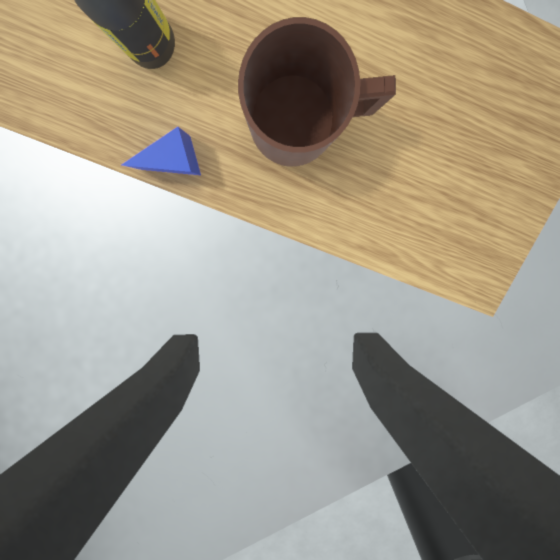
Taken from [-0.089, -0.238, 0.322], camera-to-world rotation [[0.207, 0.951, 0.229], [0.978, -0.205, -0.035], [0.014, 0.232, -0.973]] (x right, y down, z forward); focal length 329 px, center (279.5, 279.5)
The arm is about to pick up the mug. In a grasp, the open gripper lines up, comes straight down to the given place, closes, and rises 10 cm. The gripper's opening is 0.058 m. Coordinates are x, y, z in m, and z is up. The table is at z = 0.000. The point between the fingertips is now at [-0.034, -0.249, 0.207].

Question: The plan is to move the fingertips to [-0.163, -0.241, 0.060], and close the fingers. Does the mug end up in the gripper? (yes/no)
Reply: yes

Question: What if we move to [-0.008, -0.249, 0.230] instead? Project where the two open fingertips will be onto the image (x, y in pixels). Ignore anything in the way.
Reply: [204, 457] and [381, 455]

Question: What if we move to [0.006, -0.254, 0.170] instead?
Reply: [226, 392] and [338, 391]

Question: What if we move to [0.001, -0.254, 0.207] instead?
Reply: [211, 435] and [355, 433]

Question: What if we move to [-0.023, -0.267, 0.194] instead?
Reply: [174, 371] and [309, 369]

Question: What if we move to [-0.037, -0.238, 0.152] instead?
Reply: [241, 299] and [348, 298]

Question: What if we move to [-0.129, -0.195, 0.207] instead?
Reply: [289, 38] and [477, 39]

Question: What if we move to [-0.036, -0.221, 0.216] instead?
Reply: [271, 344] and [437, 343]

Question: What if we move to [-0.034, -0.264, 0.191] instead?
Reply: [175, 343] and [310, 341]
